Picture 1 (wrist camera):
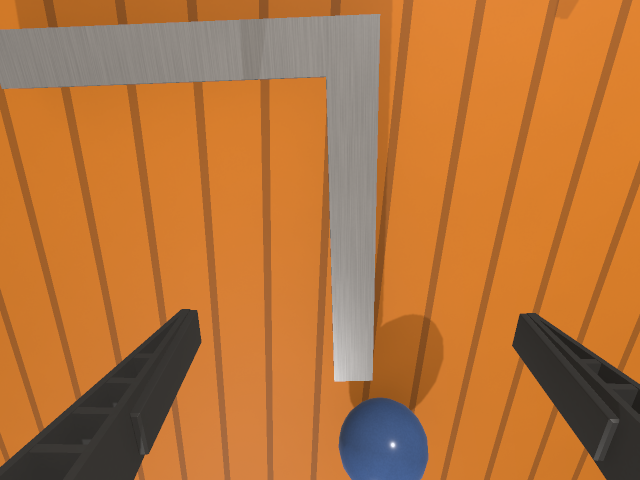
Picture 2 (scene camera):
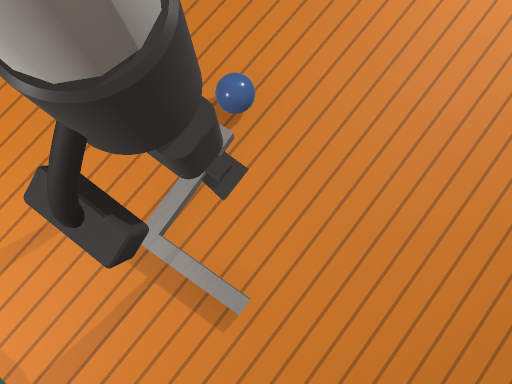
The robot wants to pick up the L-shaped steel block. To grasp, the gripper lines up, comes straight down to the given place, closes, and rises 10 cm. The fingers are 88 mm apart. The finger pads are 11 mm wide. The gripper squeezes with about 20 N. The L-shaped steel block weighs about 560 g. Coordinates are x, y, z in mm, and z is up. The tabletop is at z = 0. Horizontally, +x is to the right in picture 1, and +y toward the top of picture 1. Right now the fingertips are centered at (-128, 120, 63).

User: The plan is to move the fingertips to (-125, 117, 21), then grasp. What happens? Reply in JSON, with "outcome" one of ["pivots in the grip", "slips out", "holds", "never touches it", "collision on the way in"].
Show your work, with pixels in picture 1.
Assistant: Open fingertips: (241, 269) and (471, 271)
Their height above the table: 21 mm
Way in: clear.
Between the pads: nothing. They close 5 mm short of it.
Answer: {"outcome": "never touches it"}

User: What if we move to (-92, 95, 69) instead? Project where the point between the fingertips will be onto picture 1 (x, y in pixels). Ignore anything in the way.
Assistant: (479, 412)

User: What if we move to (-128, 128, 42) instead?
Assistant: (352, 269)

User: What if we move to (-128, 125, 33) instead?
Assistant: (350, 265)
